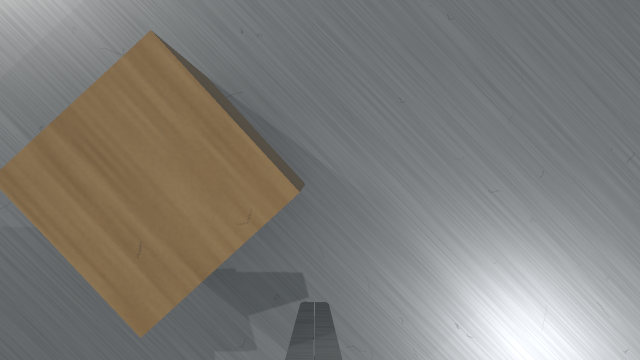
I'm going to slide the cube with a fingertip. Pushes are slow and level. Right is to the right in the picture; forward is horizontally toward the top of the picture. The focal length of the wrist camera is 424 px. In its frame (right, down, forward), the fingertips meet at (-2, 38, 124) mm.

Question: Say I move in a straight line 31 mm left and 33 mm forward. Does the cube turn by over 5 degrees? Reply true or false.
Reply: false

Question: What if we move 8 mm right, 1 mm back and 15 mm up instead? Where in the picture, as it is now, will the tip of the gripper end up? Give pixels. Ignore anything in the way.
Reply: (343, 332)

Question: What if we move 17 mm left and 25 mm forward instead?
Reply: (257, 222)

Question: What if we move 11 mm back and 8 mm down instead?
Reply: (314, 333)
